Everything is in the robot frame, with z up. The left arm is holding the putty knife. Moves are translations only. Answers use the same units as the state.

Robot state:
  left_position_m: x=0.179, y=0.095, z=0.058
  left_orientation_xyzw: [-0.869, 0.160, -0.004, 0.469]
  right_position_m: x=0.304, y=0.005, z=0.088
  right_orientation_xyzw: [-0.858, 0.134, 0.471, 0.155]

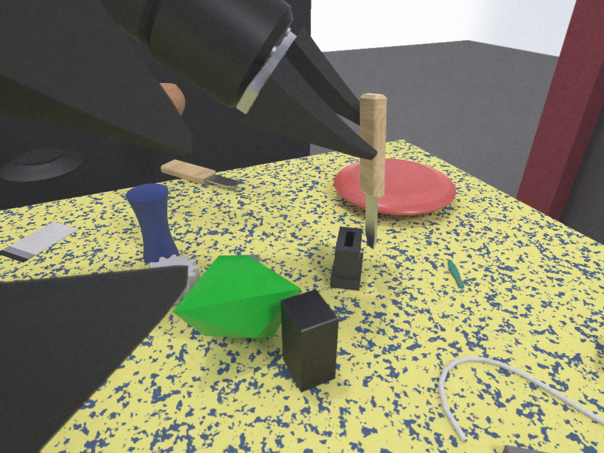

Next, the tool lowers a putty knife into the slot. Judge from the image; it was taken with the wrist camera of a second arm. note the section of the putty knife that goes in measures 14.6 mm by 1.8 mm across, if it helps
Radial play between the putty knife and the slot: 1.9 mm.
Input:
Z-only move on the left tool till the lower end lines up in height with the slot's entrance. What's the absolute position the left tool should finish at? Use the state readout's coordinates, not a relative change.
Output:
x=0.179, y=0.095, z=0.057
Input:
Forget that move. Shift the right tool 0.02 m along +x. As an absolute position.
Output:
x=0.324, y=0.005, z=0.088
